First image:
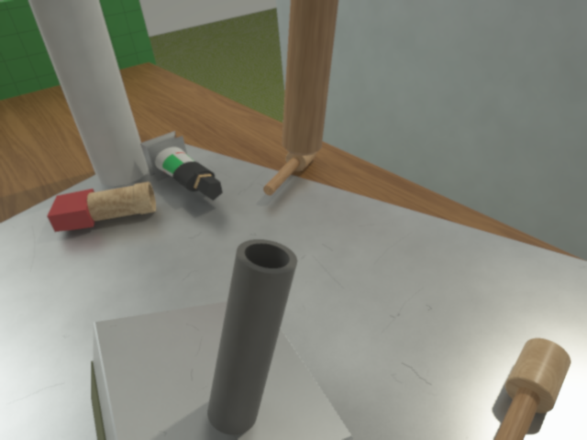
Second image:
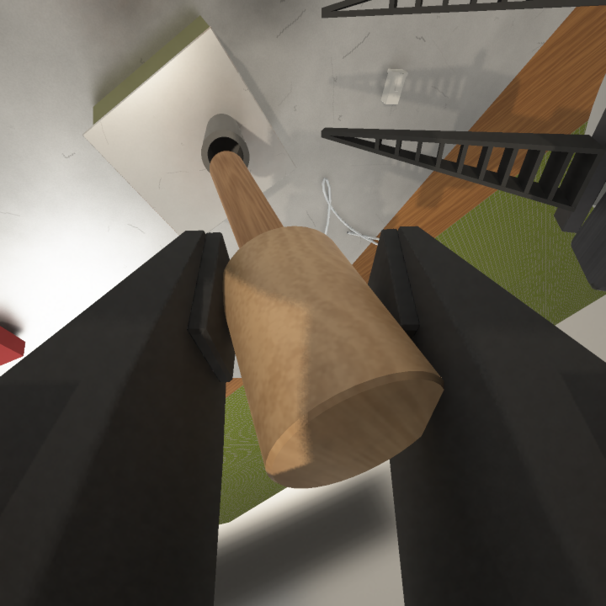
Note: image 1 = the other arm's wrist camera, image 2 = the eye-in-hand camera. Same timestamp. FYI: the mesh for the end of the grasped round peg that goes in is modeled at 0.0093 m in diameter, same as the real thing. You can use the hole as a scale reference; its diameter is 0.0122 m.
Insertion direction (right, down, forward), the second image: [-0.21, -0.55, 0.81]
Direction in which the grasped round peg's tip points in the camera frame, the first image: [-0.07, 0.83, 0.56]
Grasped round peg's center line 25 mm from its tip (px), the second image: (246, 208)
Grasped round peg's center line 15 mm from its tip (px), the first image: (307, 84)
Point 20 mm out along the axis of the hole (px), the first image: (282, 187)
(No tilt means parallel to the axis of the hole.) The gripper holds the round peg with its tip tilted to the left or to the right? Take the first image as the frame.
The tip is tilted to the right.
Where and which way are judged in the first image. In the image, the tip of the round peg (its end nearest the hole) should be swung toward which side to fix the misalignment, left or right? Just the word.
left
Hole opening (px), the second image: (225, 156)
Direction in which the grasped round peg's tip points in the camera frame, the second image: [-0.33, -0.63, 0.70]
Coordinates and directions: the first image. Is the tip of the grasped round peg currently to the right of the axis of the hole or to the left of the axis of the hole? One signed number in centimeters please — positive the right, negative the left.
0.2
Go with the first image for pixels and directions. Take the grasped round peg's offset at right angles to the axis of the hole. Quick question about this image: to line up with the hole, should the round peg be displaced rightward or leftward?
It should be displaced leftward.
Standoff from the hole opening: 3.0 cm
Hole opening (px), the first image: (267, 255)
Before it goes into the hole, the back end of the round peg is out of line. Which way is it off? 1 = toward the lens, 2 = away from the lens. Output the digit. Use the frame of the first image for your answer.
1
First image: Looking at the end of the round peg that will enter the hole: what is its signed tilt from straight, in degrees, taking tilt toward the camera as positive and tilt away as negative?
-7.9°
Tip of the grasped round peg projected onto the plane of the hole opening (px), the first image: (276, 257)
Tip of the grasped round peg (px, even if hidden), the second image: (226, 167)
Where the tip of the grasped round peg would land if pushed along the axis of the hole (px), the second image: (224, 148)
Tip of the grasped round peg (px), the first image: (301, 149)
